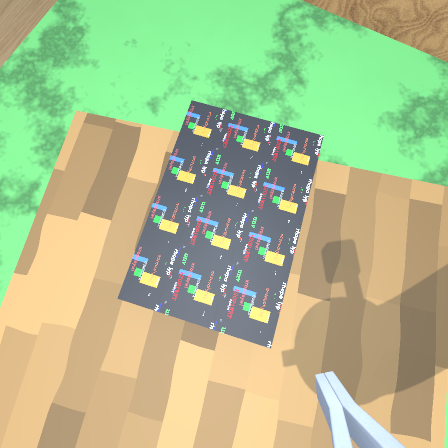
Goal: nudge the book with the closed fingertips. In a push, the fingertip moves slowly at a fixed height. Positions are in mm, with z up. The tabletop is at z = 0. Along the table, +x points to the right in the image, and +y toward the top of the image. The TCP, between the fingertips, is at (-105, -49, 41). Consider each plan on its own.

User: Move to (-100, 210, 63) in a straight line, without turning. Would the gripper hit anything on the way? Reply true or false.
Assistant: false

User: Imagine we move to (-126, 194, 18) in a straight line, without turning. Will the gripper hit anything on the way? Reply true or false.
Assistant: true
